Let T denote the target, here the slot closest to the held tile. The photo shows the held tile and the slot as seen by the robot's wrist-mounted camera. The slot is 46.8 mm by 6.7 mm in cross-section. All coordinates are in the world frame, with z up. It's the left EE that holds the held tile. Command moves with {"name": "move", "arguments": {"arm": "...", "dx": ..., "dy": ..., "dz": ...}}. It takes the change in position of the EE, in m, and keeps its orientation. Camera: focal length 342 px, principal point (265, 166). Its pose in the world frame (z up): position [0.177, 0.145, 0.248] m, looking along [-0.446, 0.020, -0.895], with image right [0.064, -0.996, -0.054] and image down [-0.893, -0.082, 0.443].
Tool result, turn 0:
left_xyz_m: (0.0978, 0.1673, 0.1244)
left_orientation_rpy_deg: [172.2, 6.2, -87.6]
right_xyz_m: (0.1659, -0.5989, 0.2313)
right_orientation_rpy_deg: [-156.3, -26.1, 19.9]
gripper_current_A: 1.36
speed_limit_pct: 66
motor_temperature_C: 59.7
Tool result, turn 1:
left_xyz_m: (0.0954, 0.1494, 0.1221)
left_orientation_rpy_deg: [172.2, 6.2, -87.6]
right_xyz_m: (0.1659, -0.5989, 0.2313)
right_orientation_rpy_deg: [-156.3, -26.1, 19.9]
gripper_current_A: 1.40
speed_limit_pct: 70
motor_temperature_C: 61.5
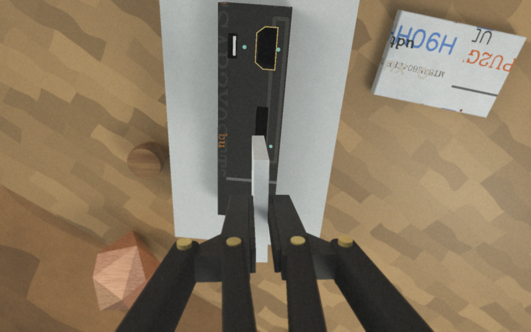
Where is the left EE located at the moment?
(0.0954, 0.1494, 0.1221)
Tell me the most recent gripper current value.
1.40 A
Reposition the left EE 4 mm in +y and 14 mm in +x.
{"name": "move", "arguments": {"arm": "left", "dx": 0.0140, "dy": 0.0040, "dz": 0.0000}}
